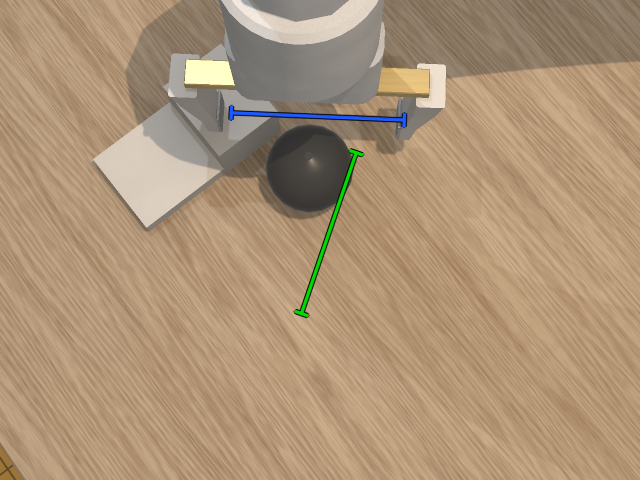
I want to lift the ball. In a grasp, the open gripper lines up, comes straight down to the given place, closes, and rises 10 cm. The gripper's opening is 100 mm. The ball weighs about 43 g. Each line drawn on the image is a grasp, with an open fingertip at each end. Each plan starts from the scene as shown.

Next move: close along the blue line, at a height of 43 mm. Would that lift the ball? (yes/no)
no

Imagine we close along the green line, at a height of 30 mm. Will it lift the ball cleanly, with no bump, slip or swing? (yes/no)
no
